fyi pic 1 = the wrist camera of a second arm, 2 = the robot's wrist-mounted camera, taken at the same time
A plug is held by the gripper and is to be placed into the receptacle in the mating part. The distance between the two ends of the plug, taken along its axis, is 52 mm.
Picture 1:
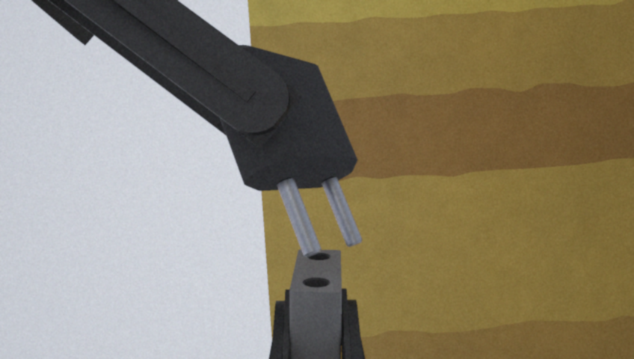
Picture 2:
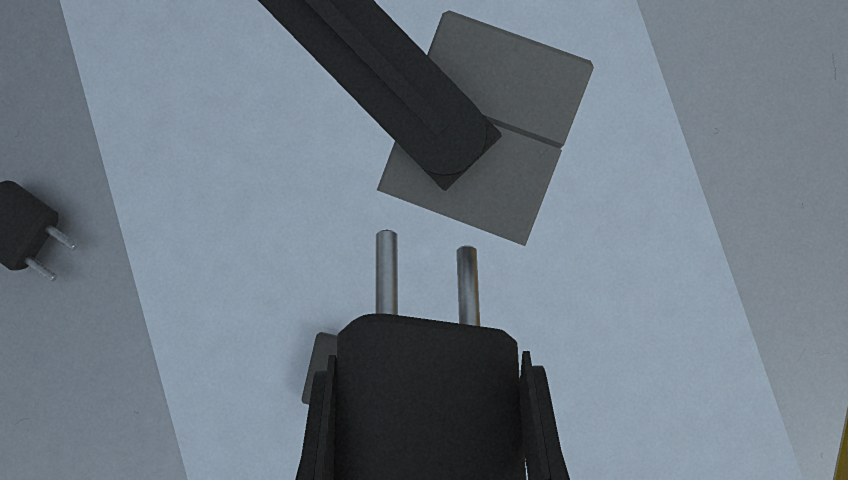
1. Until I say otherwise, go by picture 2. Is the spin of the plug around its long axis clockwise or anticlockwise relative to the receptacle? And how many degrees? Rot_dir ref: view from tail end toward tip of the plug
30° clockwise

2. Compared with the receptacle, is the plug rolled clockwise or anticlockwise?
Clockwise

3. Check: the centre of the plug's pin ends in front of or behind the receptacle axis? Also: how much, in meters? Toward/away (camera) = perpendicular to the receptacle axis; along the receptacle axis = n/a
0.0046 m behind

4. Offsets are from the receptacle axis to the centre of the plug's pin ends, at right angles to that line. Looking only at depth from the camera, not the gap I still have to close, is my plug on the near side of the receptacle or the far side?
It's on the far side.

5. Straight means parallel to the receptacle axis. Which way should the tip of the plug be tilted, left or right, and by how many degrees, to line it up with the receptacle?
Right, 21 degrees

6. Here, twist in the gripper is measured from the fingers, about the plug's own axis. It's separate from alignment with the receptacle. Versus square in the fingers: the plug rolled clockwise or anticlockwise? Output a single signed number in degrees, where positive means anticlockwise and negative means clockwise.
-30

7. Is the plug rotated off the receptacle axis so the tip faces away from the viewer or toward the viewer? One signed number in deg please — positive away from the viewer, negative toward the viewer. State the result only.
25

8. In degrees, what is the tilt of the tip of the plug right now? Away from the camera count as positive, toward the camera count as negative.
+25°
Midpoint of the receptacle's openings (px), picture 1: (317, 268)
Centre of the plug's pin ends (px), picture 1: (335, 249)
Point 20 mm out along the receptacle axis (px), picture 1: (318, 189)
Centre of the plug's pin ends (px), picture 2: (427, 240)
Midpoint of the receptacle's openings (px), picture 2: (451, 218)
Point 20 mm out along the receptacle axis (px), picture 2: (416, 311)
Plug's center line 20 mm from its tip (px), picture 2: (429, 335)
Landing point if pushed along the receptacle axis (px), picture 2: (438, 213)
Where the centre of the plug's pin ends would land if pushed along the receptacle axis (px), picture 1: (335, 273)
